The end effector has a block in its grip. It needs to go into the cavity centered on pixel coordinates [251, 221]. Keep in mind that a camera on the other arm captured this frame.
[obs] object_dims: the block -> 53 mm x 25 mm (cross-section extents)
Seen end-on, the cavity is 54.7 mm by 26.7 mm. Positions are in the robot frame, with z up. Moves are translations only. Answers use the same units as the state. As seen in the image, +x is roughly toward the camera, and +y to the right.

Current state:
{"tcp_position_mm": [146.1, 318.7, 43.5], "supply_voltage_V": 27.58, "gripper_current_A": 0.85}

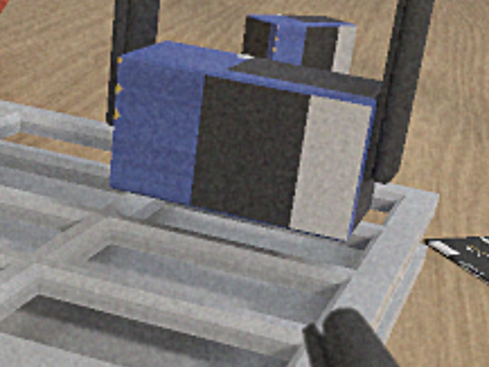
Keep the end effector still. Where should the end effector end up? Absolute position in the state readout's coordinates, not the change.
[146.1, 318.7, 43.5]
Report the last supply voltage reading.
27.58 V
